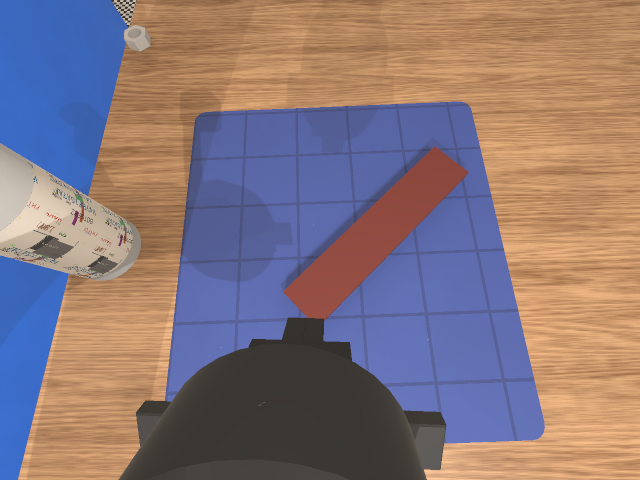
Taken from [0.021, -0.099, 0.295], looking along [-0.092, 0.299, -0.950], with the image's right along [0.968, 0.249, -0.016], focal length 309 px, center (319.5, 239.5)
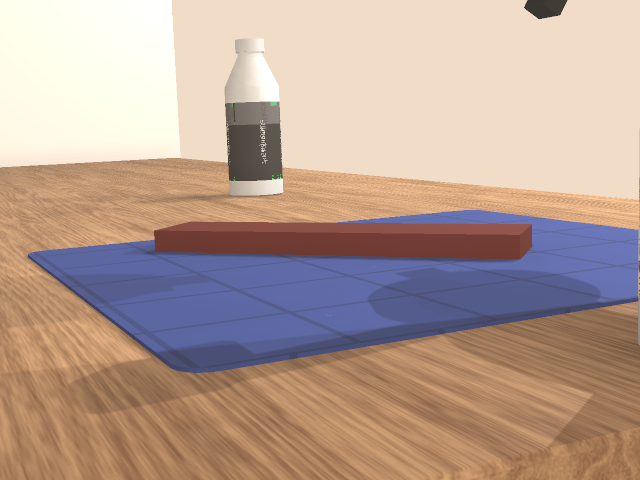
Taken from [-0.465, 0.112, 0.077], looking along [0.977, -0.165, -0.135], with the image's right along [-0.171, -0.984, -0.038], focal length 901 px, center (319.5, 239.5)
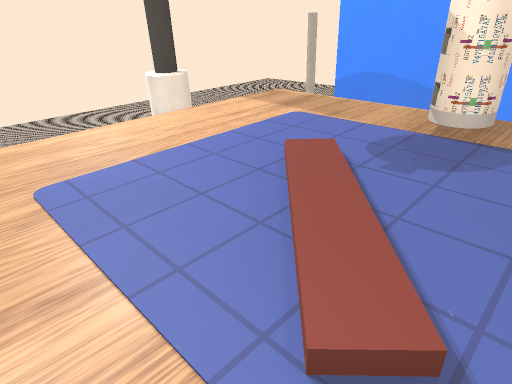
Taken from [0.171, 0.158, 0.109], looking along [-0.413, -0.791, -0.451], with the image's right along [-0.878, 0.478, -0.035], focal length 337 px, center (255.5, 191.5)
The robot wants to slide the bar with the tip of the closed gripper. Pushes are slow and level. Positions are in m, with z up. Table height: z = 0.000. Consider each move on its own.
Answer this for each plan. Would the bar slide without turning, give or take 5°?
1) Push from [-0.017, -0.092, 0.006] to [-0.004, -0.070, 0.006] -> Yes.
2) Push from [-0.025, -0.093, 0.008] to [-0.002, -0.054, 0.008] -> Yes.
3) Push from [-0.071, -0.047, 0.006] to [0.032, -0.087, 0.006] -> No.
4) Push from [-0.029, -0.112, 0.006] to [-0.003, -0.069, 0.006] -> Yes.
